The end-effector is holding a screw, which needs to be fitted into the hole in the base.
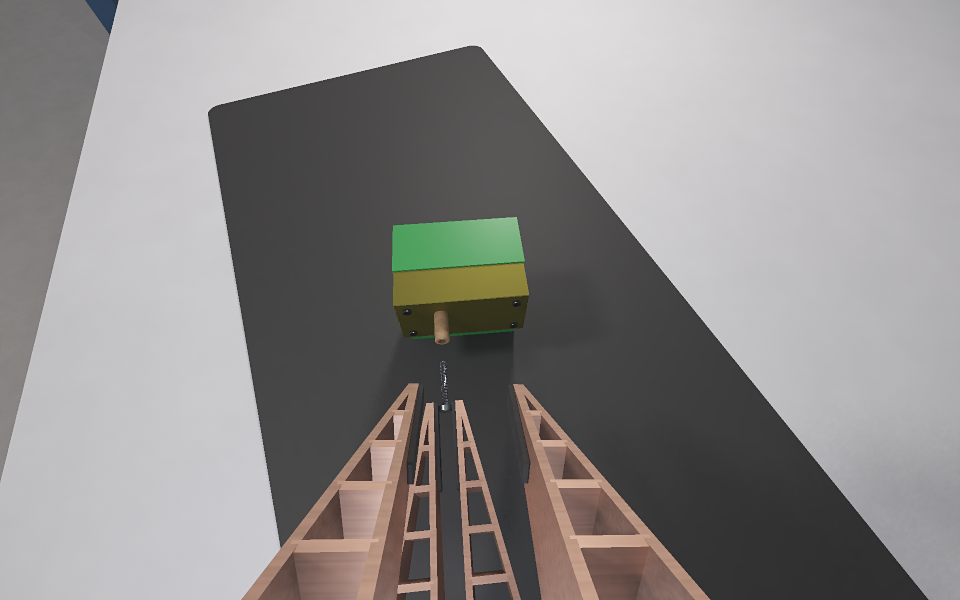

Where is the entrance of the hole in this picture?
(442, 341)
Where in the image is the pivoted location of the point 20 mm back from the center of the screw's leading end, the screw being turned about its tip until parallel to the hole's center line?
(445, 407)
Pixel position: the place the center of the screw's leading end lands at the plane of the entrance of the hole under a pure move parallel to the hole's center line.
(442, 340)
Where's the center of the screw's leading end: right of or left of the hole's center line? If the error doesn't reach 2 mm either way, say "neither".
neither
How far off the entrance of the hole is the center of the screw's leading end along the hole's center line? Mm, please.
10.5 mm
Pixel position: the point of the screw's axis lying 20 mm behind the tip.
(445, 408)
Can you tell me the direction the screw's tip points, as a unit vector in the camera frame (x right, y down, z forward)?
[-0.08, -0.91, 0.41]
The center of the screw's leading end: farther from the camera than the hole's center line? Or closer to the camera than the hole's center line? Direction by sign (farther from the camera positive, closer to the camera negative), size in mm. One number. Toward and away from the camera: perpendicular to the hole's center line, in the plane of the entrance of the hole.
-1.1
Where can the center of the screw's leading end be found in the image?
(443, 362)
